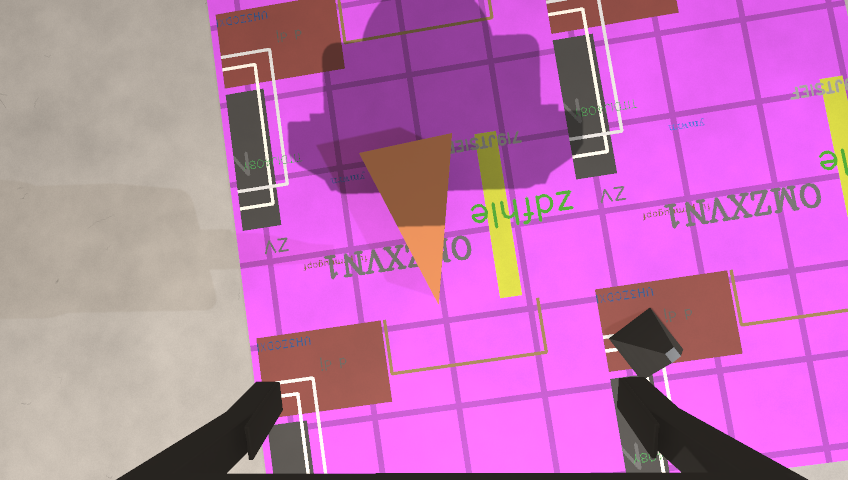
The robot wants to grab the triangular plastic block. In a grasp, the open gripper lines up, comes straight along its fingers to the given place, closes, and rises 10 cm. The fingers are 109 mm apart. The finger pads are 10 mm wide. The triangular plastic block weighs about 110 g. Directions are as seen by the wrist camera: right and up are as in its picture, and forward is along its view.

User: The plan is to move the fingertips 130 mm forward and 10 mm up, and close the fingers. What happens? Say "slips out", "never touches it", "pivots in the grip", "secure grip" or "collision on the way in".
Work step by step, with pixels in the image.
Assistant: Open fingertips: (350, 305) and (523, 302)
Their height above the table: 23 mm
Way in: clear.
The fingers overlap it by 14 mm from their tips.
Width at the pads: 1 mm
Once gripped, the pads press on it about 15° from head-on.
Weight: about 110 g
Center of mass: (418, 201)
The pads can hold that.
Answer: secure grip

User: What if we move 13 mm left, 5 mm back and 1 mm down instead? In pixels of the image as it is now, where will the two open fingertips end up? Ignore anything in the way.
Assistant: (235, 404) and (583, 400)

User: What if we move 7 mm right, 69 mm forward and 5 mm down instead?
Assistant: (342, 354) and (567, 351)

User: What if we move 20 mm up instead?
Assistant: (281, 334) and (617, 329)

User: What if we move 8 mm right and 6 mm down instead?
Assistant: (305, 413) and (641, 410)
